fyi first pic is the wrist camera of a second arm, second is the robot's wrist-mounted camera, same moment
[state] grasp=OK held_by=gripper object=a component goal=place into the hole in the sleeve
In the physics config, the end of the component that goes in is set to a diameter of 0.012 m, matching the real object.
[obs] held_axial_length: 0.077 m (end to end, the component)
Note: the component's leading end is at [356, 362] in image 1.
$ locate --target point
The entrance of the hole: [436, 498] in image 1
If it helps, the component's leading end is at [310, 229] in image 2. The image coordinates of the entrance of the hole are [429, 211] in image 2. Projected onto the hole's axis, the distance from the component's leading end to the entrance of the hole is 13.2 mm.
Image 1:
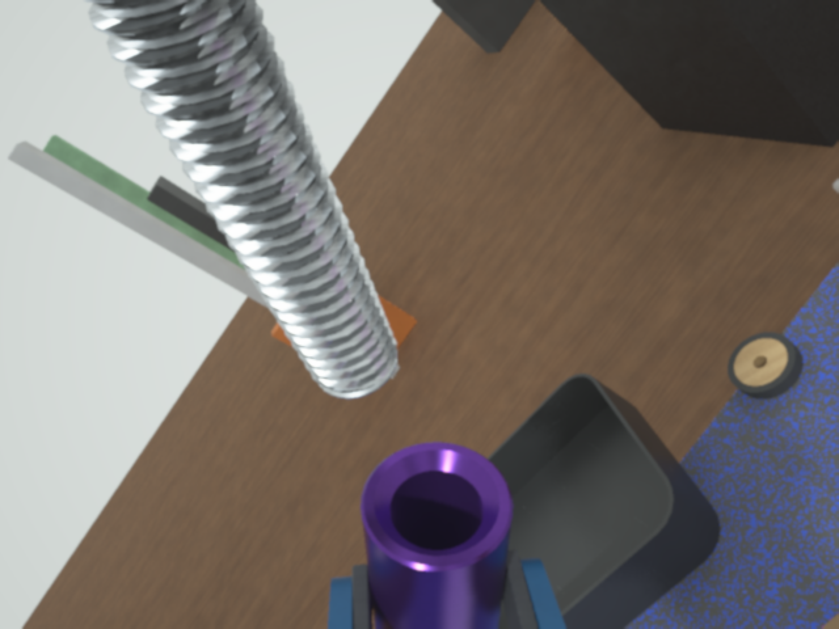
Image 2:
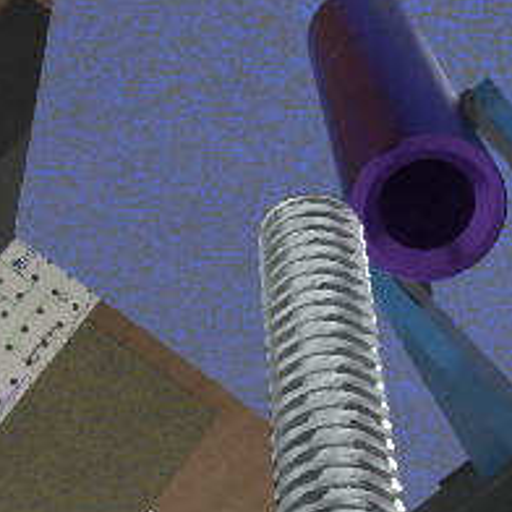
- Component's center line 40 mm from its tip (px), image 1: [228, 111]
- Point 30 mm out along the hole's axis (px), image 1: [437, 320]
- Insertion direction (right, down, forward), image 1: [0.01, 0.79, 0.62]
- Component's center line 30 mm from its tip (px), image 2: [331, 436]
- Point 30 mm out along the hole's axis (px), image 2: [472, 322]
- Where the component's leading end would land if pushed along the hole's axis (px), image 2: [302, 187]
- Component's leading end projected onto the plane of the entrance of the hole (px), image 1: [363, 429]
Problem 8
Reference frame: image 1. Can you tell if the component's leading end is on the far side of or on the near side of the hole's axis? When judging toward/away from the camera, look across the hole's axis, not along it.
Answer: Far side
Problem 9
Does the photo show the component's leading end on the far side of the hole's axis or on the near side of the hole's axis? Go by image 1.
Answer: Far side
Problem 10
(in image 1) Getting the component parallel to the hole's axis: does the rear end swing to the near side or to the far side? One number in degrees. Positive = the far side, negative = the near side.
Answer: 14
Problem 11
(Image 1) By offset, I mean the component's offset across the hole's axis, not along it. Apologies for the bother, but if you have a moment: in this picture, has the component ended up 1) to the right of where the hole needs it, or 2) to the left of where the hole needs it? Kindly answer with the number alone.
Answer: 2
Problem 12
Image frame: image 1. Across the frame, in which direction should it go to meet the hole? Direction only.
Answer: right
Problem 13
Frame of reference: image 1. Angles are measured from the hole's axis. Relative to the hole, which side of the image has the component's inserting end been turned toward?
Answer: Right
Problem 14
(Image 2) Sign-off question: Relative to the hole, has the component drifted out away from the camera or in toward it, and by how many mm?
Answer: In toward the camera, 7.8 mm
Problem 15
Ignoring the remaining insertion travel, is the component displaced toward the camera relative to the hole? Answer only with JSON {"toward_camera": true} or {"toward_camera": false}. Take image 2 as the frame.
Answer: {"toward_camera": true}
